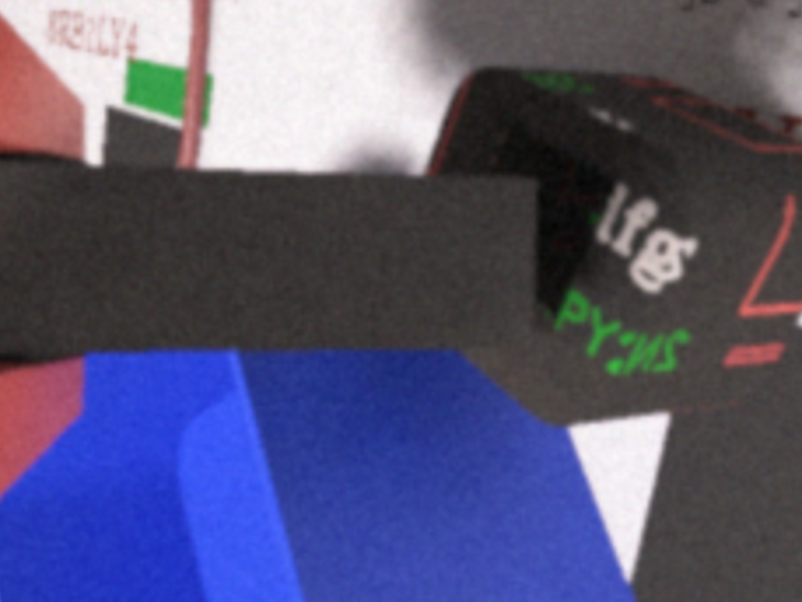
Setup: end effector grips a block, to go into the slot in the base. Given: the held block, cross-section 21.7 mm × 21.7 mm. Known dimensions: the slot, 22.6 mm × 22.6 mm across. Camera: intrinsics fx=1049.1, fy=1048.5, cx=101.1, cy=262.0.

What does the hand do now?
Tilt the block's rear end 2 deg down in the image and 11 deg towards the camera, pivoting on its tip. Turn it 29 deg clockwise, as seen from its rear end. Move the block 6.4 mm up in the image and 9.6 mm away from the camera. Then push it straight in.
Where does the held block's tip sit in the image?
x=488, y=262
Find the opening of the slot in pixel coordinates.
x=521, y=217
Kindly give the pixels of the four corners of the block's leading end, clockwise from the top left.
x=448, y=193, x=536, y=183, x=534, y=343, x=447, y=331
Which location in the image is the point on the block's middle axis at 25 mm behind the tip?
x=320, y=261
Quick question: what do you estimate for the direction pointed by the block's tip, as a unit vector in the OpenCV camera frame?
[0.97, 0.01, 0.23]
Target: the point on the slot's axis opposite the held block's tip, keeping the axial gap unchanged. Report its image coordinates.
x=437, y=218
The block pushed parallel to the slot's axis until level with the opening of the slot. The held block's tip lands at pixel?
x=575, y=259
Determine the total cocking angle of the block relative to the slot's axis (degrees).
12
